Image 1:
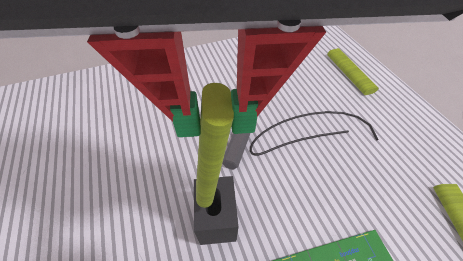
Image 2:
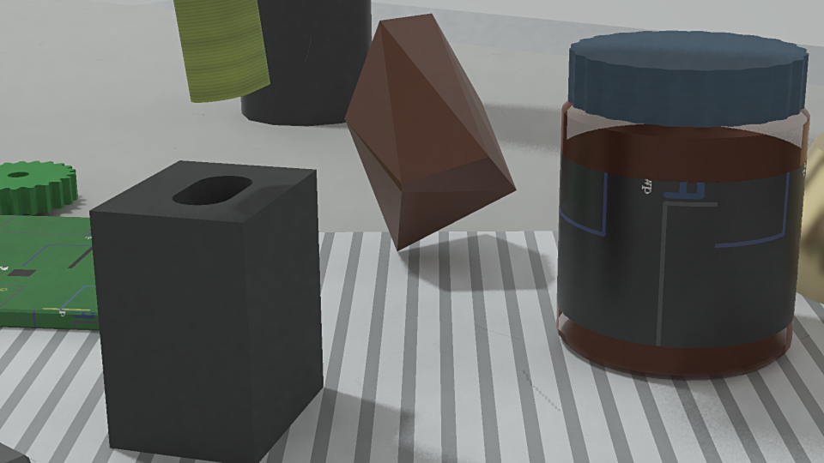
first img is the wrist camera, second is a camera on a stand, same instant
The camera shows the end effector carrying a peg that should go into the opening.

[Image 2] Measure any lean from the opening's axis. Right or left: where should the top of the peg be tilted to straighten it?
right
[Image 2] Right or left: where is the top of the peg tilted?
left
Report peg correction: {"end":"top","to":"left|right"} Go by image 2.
{"end":"top","to":"right"}
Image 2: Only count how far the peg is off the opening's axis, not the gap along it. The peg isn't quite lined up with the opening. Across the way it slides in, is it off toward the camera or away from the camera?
toward
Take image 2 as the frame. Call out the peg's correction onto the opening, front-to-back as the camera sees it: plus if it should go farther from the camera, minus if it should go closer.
+1.9 mm
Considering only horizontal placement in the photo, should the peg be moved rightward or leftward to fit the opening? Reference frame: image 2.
It should be moved leftward.
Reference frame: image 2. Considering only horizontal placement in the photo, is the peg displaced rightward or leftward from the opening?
It's displaced rightward.
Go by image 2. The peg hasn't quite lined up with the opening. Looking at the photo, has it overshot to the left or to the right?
It has overshot to the right.
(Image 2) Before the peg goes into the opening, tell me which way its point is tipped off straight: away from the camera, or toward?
Toward
